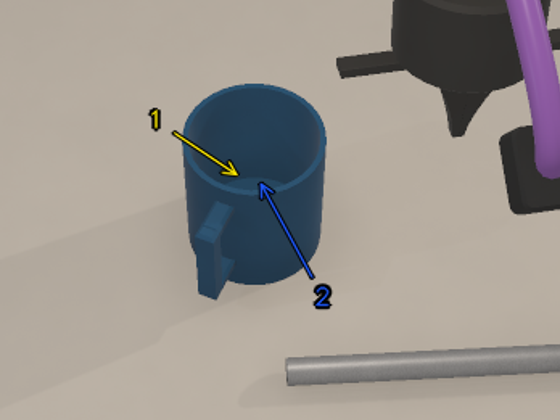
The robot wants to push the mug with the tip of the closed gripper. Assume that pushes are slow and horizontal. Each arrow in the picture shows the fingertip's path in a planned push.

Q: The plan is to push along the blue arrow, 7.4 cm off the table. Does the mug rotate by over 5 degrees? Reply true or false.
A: false

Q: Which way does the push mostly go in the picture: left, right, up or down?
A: up

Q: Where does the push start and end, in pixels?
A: From (312, 277) to (261, 184)
